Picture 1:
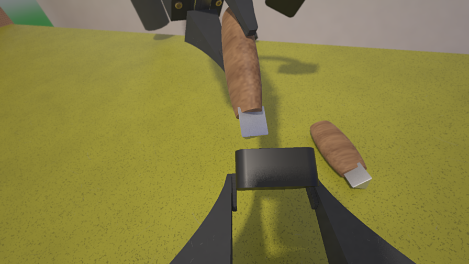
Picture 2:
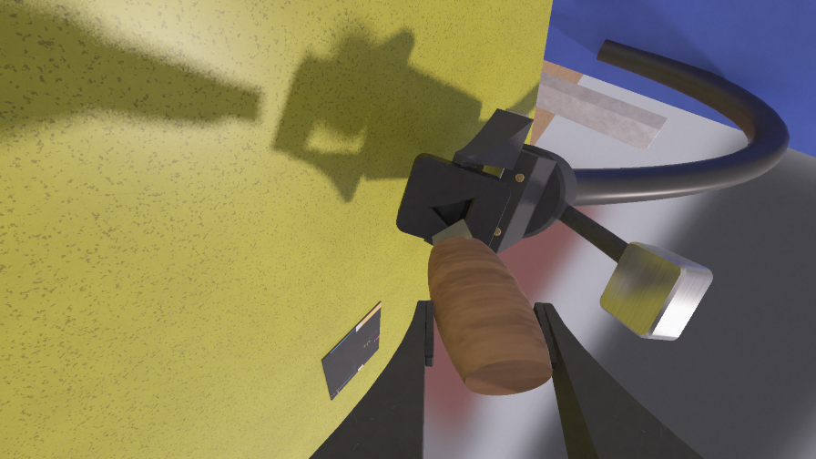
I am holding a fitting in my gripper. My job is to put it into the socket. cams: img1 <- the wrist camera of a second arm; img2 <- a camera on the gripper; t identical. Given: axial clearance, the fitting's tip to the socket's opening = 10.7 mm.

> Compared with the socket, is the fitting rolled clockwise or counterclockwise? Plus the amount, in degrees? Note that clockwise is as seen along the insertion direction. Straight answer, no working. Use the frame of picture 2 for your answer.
20° counterclockwise

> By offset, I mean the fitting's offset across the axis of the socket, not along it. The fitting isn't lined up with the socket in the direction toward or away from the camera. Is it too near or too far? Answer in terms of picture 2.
Too far

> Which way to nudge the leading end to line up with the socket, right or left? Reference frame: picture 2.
Right

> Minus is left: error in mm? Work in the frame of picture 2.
-3.1 mm

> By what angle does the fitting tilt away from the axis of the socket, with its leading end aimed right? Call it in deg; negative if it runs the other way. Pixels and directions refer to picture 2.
-3

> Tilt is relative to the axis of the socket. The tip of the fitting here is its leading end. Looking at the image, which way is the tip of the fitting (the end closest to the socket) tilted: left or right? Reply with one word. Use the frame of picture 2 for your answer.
left

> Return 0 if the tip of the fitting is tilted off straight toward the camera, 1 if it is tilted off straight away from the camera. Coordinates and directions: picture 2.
0

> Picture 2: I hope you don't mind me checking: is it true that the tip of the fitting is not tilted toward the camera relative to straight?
No
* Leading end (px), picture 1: x=252, y=137
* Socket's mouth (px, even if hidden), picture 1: x=263, y=156
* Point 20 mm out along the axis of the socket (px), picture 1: x=261, y=120
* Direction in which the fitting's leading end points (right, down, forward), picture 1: [0.14, 0.98, -0.15]
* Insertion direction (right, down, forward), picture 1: [0.02, 0.95, -0.30]
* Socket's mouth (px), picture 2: x=454, y=215
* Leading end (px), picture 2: x=452, y=235
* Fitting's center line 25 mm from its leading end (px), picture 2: x=465, y=268
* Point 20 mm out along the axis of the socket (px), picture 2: x=458, y=230
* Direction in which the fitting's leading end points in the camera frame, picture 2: [-0.08, -0.46, 0.88]
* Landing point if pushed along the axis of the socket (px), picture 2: x=450, y=227
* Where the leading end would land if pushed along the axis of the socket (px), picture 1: x=253, y=156

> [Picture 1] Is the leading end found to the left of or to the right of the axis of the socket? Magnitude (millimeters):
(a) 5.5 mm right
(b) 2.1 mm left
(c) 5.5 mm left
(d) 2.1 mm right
c
